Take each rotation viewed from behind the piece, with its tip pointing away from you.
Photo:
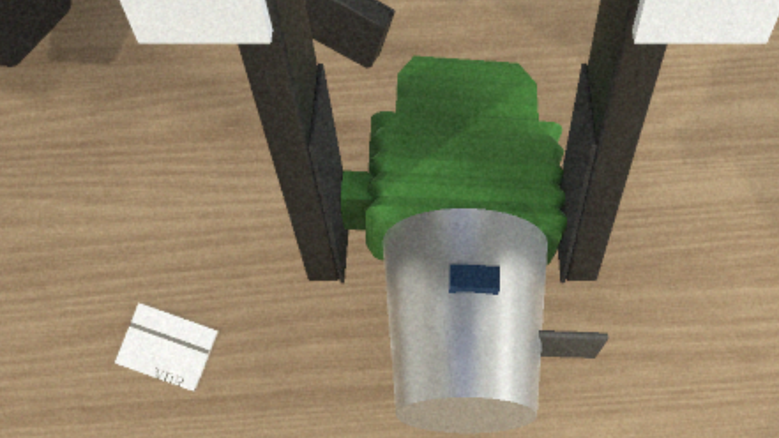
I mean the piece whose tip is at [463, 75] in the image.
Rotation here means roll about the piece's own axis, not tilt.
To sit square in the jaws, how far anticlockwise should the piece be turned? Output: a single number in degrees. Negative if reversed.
6

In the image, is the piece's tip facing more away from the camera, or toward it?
away

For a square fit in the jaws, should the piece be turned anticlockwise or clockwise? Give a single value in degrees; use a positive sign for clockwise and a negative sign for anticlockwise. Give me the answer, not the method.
-6
